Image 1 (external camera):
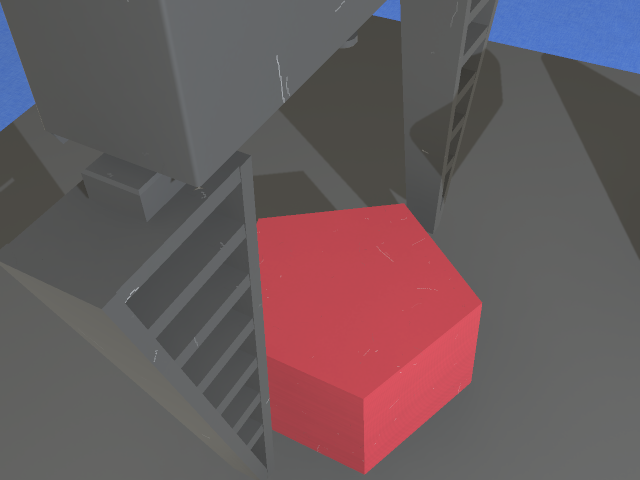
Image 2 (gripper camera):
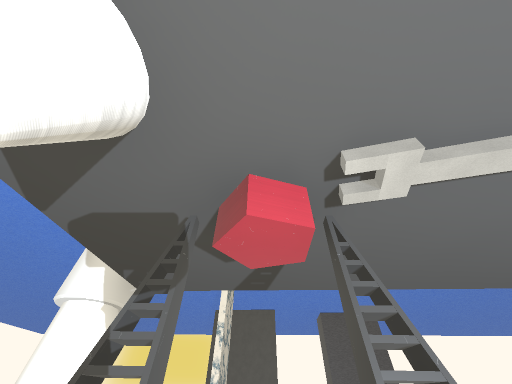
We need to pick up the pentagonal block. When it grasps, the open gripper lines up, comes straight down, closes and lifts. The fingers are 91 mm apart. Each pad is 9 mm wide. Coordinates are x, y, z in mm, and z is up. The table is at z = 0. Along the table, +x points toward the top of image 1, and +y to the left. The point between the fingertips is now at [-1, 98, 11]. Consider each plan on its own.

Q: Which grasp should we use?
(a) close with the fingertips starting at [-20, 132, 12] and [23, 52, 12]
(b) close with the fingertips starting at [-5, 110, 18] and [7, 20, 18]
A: (a)

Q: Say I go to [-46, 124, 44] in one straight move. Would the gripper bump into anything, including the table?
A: Yes.

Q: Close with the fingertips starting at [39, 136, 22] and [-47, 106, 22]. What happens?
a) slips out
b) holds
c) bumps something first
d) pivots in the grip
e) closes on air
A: a

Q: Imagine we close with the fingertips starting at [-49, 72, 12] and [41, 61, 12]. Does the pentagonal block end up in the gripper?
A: No.

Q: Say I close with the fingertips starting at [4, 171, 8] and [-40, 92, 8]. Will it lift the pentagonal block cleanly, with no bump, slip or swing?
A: No

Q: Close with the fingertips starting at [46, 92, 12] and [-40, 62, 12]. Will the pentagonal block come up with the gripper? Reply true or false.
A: true
